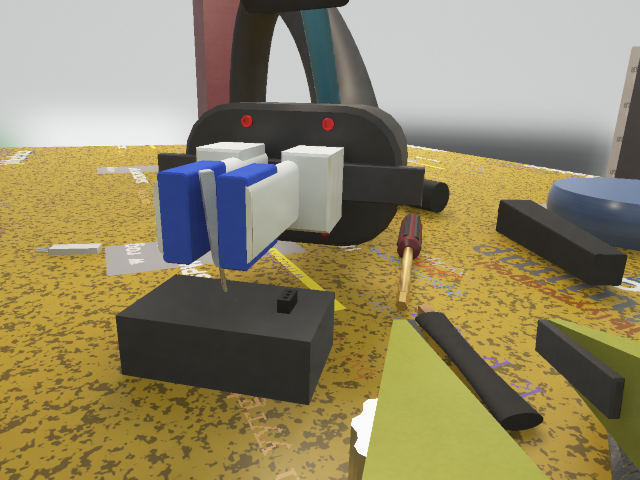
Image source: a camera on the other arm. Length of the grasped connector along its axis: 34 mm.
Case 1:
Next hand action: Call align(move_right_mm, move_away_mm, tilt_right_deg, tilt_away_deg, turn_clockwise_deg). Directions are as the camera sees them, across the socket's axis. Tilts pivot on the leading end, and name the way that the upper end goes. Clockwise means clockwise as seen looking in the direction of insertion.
align(18.9, 15.6, 7, -4, 31)

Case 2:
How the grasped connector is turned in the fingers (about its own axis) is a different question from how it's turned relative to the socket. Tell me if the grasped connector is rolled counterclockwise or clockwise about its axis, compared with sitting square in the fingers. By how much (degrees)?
31 deg counterclockwise

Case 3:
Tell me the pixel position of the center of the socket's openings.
(287, 294)

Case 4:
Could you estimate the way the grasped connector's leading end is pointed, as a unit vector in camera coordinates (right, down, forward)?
[0.11, 0.97, 0.24]

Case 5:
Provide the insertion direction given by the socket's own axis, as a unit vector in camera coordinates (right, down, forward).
[-0.03, 0.96, 0.29]

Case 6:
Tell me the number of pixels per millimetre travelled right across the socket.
3.1

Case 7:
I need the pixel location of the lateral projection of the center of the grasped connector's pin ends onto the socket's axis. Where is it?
(287, 268)

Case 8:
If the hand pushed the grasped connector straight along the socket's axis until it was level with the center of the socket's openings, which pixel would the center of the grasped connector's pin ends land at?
(225, 318)

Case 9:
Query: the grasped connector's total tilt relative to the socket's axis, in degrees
8
